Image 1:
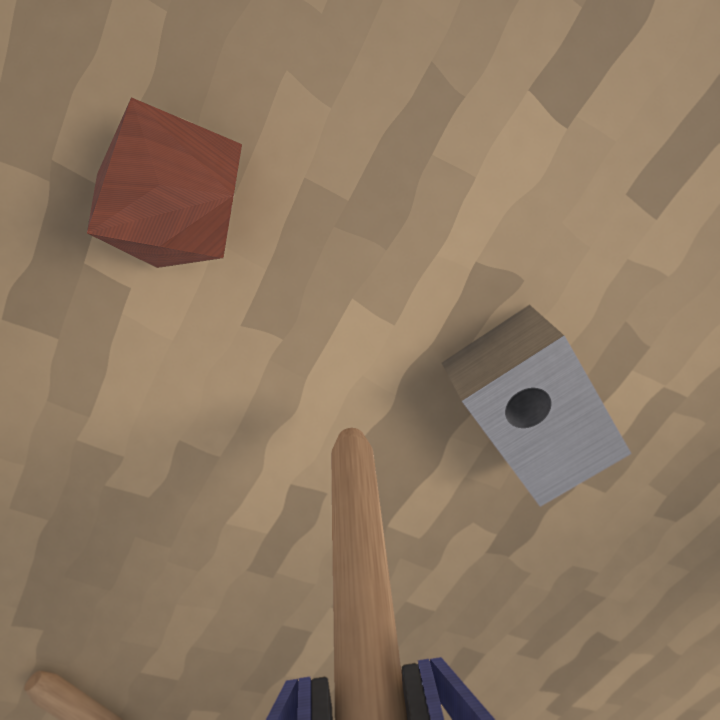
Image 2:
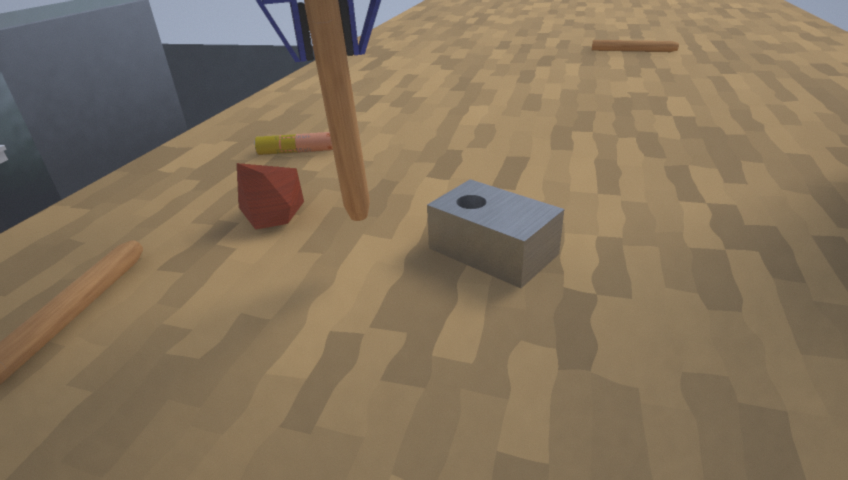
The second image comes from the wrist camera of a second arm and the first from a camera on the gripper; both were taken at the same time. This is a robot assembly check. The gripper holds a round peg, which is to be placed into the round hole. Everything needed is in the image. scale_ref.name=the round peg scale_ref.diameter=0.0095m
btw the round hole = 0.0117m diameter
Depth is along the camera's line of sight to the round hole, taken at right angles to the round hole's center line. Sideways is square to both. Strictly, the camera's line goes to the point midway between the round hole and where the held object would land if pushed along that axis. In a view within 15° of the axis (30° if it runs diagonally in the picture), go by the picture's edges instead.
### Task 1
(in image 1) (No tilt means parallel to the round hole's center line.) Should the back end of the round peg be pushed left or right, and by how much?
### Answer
Right, 3°
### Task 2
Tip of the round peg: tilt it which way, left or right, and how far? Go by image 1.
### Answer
3° to the left
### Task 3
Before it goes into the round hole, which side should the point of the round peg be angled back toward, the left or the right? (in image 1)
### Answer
It should be angled back toward the left.
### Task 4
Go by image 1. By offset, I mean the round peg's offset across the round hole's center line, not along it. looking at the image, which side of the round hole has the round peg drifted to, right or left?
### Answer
left
